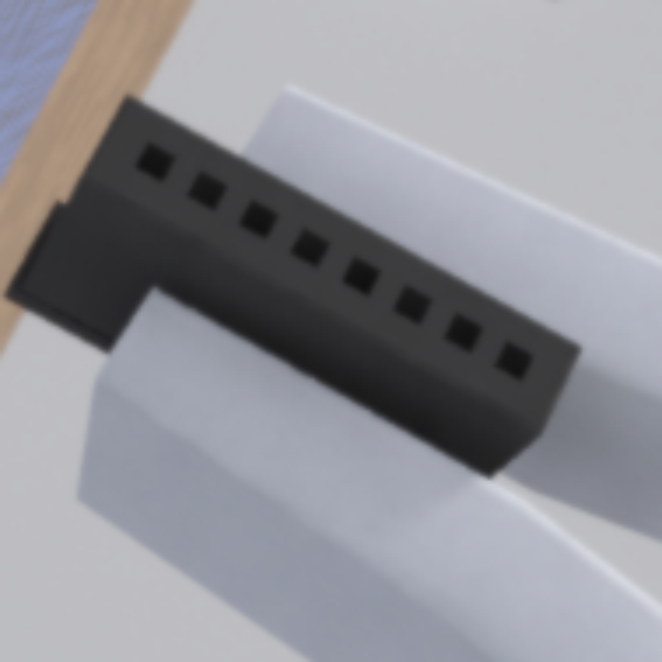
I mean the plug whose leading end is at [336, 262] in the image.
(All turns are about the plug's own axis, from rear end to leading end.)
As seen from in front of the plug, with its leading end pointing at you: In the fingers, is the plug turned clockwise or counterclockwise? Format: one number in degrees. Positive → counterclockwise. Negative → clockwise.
+4
